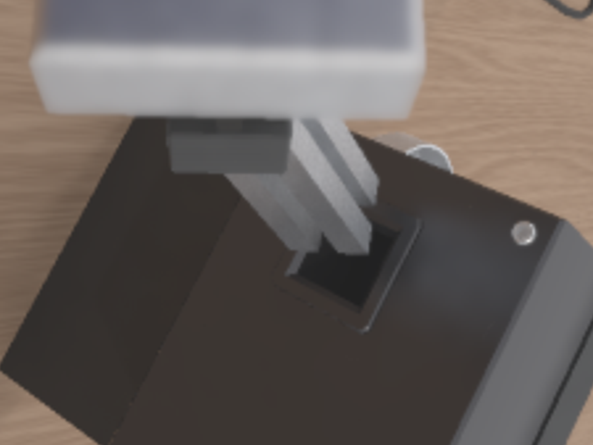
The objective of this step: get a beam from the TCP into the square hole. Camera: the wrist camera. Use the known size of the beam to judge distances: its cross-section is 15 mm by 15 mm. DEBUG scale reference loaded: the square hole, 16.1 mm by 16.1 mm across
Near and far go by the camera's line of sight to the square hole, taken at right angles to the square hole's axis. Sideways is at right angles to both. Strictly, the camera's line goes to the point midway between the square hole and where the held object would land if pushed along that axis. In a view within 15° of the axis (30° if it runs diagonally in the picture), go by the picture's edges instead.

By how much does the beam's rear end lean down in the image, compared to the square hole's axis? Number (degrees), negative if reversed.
-9
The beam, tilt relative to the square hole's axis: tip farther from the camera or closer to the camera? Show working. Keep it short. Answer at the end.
Tip at (334, 214)
20 mm back along its center line: (302, 171)
If it were straight, that would be at (284, 181)
The difference has a component of 9.2 px closer to the camera
At about 4.77 px/mm, that's 9.2 / 4.77 = 1.9 mm
Its rear end leans asin(1.9 / 20) = 5° that way, so its tip points farther from the camera
Final answer: Farther
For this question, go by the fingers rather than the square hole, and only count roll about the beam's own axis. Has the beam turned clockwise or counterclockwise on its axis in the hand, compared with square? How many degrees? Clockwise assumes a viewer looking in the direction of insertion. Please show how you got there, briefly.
Across its tip, its midline runs from (296, 213) to (373, 216)
Square in the fingers, that would run from (296, 218) to (373, 211)
So it's rolled about 8° clockwise
Final answer: 8 deg clockwise
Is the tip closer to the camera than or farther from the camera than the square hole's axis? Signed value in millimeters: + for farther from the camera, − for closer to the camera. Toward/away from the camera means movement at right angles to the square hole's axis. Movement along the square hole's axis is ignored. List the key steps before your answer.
Tip at (334, 214), square hole at (343, 251)
Gap along the axis ≈ 10.6 mm
Pushed straight in, it lands at (358, 230)
Its miss has a component of 1.4 px closer to the camera
Scale that way ≈ 4.5 px/mm
Offset = 1.4 / 4.5 = 0.3 mm
Final answer: -0.3
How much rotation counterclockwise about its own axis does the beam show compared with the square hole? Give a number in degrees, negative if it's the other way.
23
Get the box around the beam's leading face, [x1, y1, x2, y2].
[290, 176, 378, 254]
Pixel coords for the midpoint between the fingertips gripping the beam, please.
(230, 87)
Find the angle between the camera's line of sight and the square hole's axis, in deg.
30
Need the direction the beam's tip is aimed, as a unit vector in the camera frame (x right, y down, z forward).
[0.34, 0.47, 0.82]
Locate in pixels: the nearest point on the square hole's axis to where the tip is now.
(318, 236)
